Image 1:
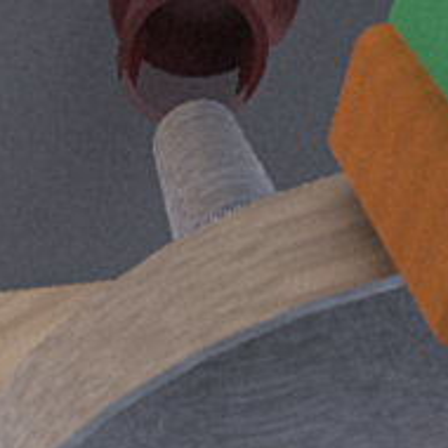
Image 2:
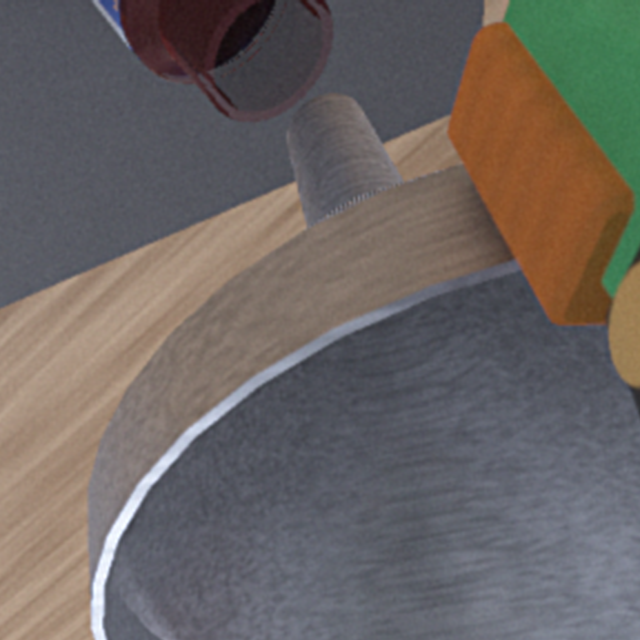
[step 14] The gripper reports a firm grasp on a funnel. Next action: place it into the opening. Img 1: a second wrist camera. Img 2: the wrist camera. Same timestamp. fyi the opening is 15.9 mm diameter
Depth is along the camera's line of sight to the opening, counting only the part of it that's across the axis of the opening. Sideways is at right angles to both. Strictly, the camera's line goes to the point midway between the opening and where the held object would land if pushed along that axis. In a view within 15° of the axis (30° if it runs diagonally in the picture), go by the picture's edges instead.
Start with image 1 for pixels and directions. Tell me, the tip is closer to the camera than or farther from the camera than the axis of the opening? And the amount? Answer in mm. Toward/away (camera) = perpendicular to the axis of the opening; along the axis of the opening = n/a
0.0 mm
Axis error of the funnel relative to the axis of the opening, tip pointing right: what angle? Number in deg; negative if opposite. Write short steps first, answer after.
Tip at (193, 139)
50 mm back along its center line: (306, 428)
If it were straight, that would be at (148, 418)
The difference has a component of 159.3 px right
At about 12.14 px/mm, that's 159.3 / 12.14 = 13.1 mm
Its tail end leans asin(13.1 / 50) = 15° that way, so its tip points left
Answer: -15
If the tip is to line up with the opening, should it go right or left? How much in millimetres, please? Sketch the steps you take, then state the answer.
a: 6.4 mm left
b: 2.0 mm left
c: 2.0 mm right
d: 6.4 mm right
Tip at (193, 139), opening at (190, 58)
Gap along the axis ≈ 21.1 mm
Pushed straight in, it lands at (207, 59)
Its miss has a component of 16.2 px right
Scale that way ≈ 8.01 px/mm
Offset = 16.2 / 8.01 = 2.0 mm
Answer: b
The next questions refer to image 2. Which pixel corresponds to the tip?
(324, 130)
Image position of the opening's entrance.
(268, 55)
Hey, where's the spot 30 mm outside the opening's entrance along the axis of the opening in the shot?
(375, 162)
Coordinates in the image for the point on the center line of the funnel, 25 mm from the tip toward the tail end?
(370, 245)
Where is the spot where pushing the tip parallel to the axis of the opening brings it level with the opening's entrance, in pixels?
(254, 58)
